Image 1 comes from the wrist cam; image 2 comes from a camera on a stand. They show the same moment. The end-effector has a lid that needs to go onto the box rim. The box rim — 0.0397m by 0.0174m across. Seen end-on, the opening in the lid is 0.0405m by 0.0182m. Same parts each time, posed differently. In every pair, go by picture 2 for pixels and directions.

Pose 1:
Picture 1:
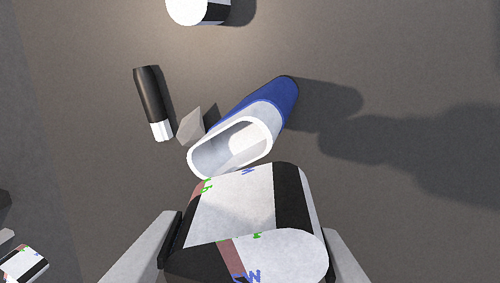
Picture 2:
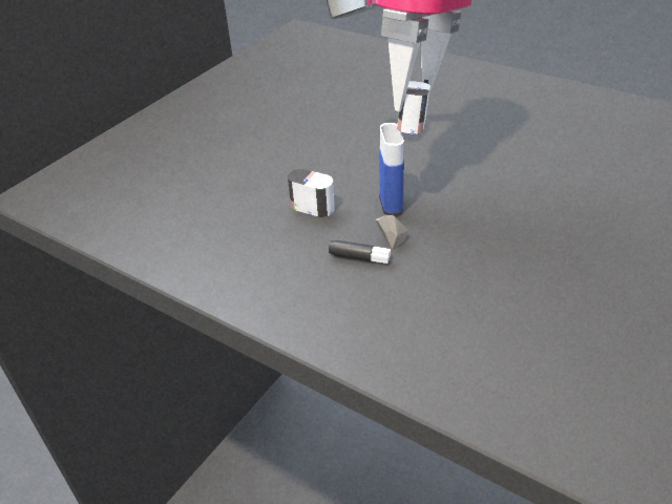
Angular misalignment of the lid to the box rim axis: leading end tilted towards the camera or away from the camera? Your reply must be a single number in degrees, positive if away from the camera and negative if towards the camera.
-12
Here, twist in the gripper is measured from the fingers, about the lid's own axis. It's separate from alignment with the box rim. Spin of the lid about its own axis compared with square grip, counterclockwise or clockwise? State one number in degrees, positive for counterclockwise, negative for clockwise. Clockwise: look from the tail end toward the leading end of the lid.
23
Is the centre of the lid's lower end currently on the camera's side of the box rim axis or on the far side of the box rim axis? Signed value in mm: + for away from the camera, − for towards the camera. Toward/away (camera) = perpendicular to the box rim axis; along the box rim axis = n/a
4.2
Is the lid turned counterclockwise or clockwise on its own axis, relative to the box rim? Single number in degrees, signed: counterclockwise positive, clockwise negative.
-17
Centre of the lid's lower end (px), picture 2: (411, 125)
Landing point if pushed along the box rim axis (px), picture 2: (411, 131)
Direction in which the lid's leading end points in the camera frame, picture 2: [-0.07, 0.87, 0.48]

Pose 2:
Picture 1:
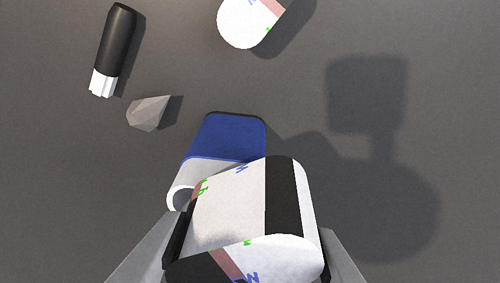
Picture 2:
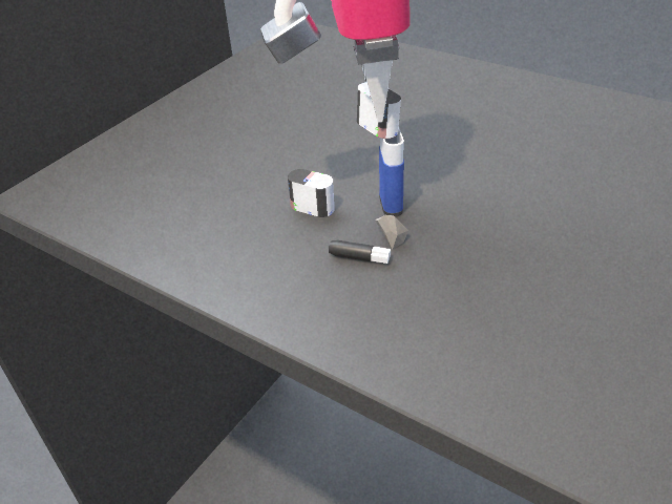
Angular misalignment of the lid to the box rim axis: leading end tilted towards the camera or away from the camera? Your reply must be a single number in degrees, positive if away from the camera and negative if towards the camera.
-1
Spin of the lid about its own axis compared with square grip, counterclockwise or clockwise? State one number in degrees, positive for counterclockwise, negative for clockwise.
31
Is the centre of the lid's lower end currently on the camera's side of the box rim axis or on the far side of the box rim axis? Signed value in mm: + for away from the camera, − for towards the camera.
10.5
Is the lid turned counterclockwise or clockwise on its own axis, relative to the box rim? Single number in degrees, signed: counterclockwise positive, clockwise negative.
31
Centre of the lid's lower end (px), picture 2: (377, 126)
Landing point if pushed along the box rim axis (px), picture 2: (377, 128)
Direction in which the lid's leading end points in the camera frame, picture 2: [-0.02, 0.76, 0.65]

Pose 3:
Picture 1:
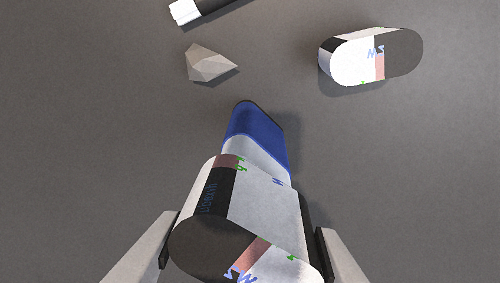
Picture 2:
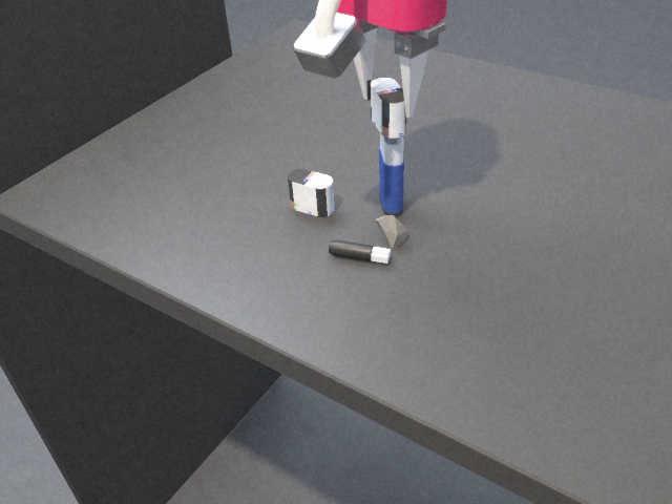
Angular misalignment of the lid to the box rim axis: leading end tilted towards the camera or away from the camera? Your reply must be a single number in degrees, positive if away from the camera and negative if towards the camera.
2
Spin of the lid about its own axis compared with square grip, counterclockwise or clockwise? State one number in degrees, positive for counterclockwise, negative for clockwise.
-27
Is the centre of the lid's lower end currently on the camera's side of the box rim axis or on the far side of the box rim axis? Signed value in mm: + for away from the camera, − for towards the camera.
-4.7
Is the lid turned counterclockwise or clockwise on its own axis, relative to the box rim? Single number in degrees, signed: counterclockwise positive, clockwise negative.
11
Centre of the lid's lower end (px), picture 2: (388, 124)
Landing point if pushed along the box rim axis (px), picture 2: (388, 136)
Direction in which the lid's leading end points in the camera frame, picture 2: [0.04, 0.74, 0.67]

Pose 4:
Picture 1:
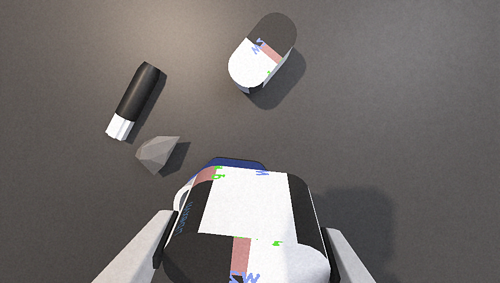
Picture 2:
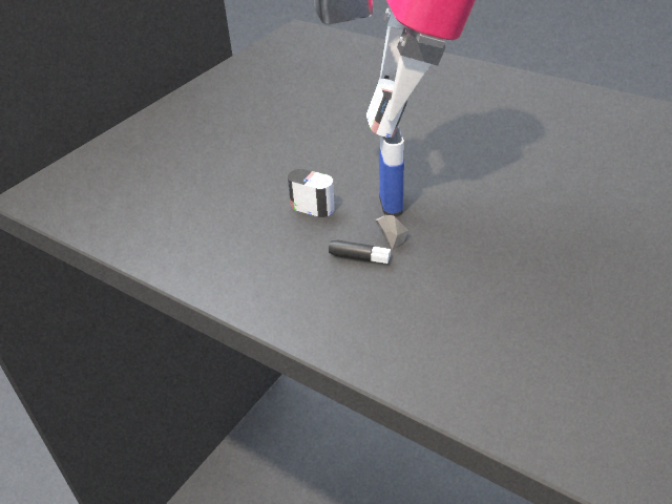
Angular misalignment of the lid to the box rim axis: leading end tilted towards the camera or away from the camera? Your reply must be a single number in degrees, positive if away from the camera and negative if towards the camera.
-5
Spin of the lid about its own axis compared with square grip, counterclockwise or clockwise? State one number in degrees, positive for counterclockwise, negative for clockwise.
0
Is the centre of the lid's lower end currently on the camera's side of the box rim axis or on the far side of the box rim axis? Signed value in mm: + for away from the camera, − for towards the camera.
9.2
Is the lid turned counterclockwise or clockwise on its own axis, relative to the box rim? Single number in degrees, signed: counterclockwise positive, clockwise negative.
0
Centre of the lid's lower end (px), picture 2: (379, 124)
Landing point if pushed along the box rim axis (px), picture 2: (379, 128)
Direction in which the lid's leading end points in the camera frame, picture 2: [-0.30, 0.76, 0.58]

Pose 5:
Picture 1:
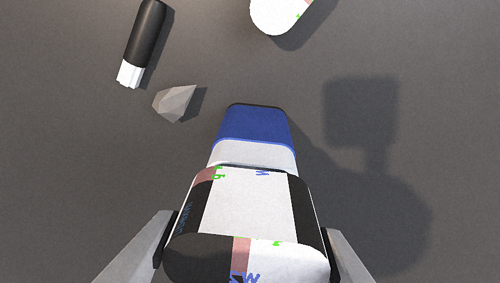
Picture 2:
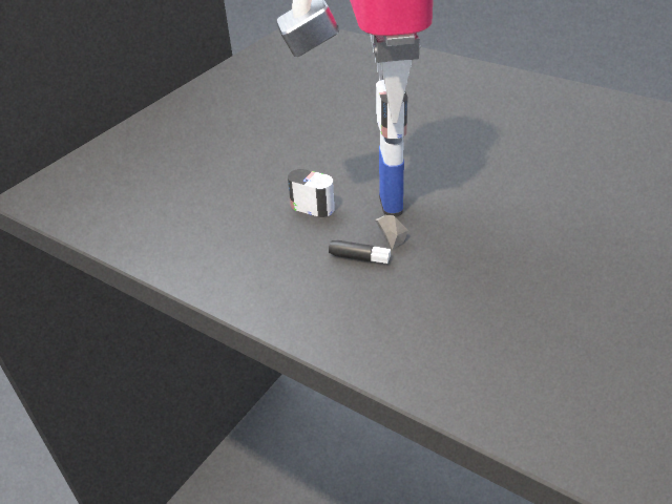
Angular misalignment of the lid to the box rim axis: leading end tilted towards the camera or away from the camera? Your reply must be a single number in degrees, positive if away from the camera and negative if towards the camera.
0
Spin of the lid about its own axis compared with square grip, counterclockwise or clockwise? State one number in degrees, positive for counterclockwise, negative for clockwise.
0
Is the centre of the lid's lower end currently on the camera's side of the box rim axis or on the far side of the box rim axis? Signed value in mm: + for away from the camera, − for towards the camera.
0.0
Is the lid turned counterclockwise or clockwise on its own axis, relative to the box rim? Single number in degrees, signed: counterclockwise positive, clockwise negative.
0
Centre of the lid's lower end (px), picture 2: (391, 125)
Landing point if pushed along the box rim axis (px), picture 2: (391, 133)
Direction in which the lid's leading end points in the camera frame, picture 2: [0.05, 0.76, 0.65]

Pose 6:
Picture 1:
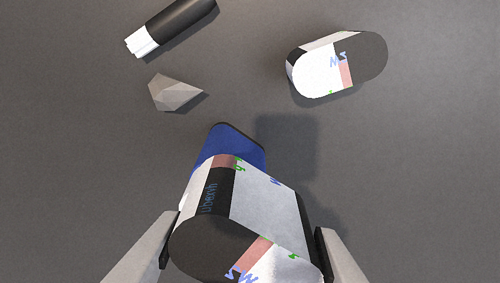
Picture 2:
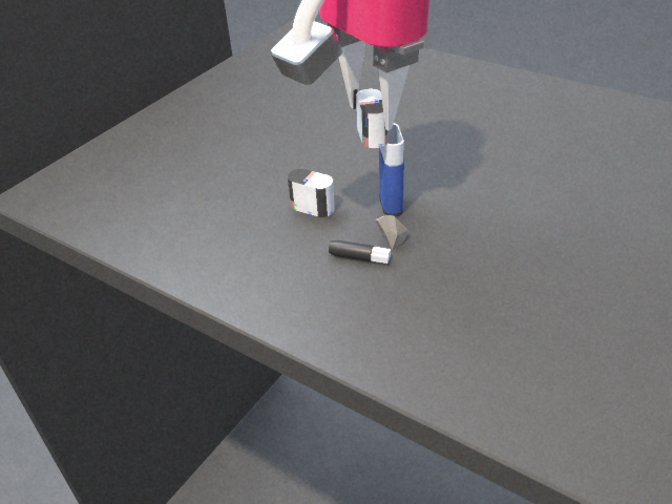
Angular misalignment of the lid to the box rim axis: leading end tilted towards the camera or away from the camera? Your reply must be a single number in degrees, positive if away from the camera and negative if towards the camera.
0
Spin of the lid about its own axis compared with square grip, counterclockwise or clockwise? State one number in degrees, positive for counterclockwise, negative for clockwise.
-28
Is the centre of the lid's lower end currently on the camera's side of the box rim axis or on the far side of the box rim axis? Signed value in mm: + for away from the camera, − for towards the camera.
-2.0
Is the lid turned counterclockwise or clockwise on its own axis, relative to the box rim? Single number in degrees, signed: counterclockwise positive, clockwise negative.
3
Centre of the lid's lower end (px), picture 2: (372, 135)
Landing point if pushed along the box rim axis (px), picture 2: (372, 135)
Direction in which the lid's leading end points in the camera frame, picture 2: [0.05, 0.76, 0.65]
